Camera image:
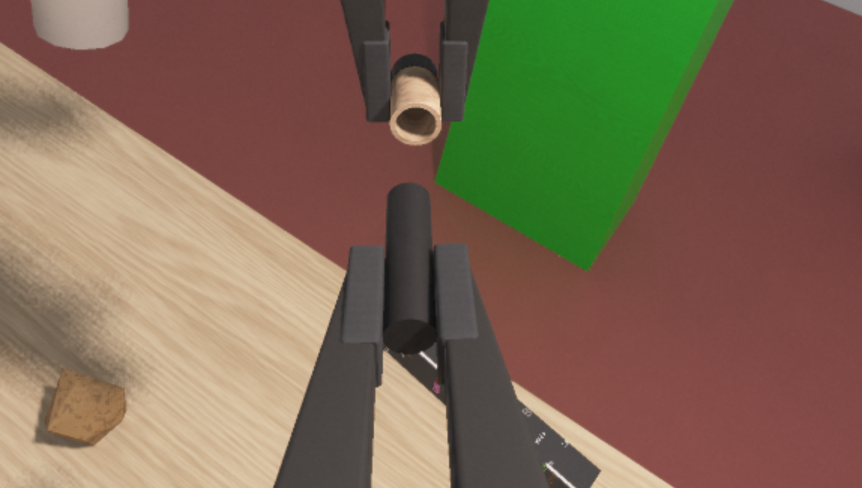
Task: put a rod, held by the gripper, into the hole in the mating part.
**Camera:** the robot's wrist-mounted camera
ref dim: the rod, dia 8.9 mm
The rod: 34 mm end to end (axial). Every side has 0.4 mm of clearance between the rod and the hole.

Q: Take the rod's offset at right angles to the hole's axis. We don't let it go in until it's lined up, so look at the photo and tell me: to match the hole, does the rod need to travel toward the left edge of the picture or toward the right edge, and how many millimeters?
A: Toward the right edge, 1.9 mm

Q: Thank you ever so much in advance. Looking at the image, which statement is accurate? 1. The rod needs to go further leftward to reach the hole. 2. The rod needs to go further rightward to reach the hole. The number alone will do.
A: 2

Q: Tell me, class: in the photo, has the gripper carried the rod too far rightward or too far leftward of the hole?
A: It has carried it too far leftward.
